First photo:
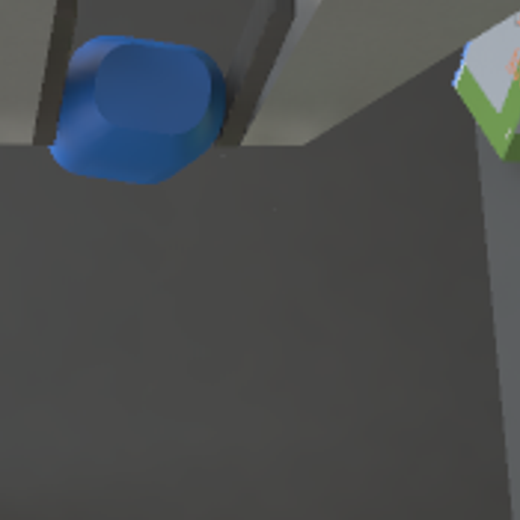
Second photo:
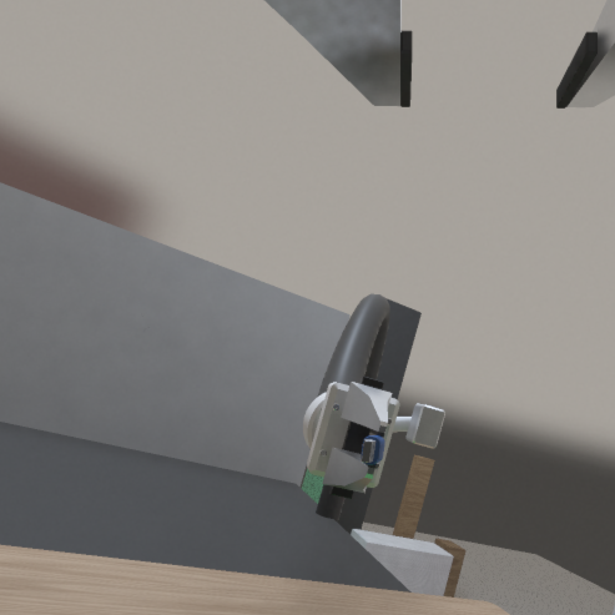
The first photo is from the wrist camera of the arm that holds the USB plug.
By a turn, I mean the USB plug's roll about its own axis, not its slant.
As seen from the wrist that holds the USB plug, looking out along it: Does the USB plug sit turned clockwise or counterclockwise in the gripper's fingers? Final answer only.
clockwise
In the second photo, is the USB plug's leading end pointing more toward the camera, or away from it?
toward
